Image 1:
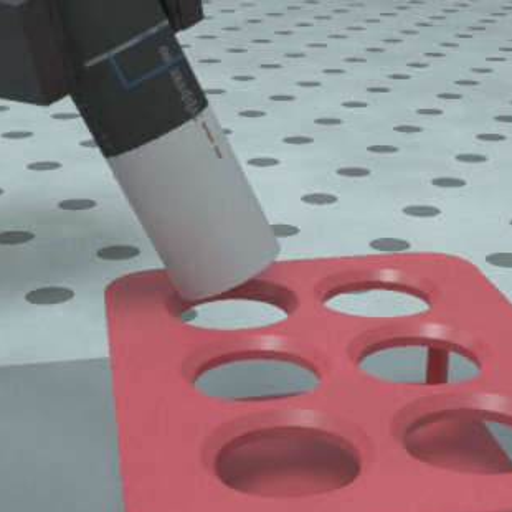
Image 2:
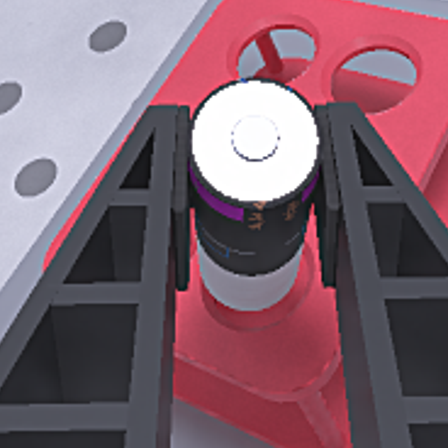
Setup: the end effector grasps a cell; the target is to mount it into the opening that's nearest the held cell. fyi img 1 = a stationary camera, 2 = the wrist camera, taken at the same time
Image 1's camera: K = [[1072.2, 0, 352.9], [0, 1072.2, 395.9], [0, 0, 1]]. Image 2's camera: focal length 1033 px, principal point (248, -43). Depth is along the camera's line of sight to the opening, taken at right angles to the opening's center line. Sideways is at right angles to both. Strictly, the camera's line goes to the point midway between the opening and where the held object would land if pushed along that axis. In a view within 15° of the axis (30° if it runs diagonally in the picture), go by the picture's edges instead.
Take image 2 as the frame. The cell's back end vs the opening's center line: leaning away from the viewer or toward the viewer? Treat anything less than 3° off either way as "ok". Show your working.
Bottom at (248, 259)
50 mm back along its center line: (252, 182)
If it were straight, that would be at (165, 112)
The difference has a component of 86.6 px toward the viewer
At about 4.33 px/mm, that's 86.6 / 4.33 = 20.0 mm
Its back end leans asin(20.0 / 50) = 24° that way, so its bottom points away from the viewer
So: Toward
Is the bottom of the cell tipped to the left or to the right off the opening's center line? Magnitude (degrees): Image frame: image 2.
8° left
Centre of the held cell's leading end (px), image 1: (231, 272)
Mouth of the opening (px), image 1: (232, 302)
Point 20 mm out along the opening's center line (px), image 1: (229, 200)
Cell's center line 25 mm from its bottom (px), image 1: (168, 152)
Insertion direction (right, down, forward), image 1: [-0.02, 0.89, 0.46]
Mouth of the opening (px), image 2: (257, 275)
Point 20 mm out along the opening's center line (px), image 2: (227, 223)
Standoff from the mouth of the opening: 6.1 mm
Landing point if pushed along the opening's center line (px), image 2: (257, 274)
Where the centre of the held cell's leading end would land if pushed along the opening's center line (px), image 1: (232, 302)
